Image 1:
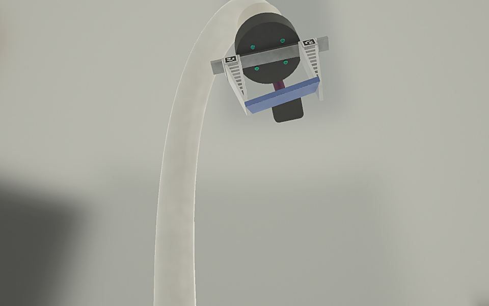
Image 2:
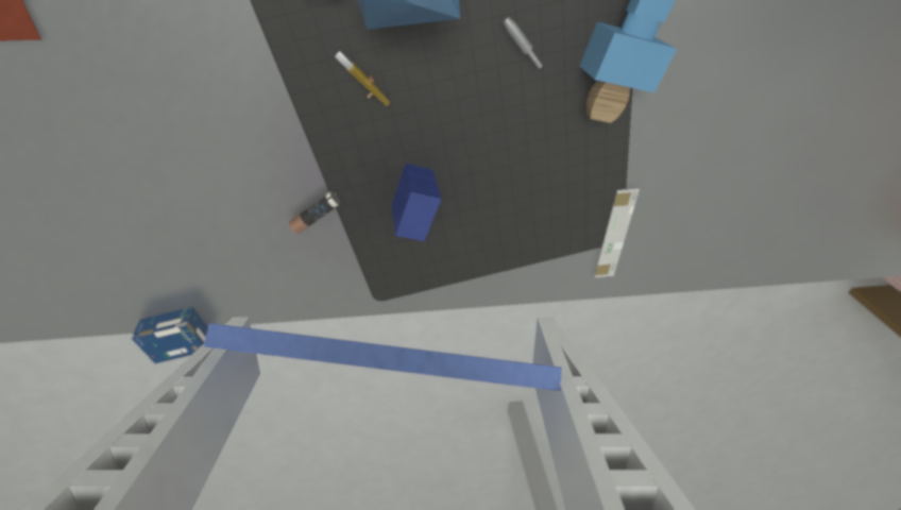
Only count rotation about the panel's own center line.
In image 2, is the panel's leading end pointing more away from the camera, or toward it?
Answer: Away
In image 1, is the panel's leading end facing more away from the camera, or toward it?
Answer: Toward
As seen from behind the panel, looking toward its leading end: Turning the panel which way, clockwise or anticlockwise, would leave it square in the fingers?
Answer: Anticlockwise
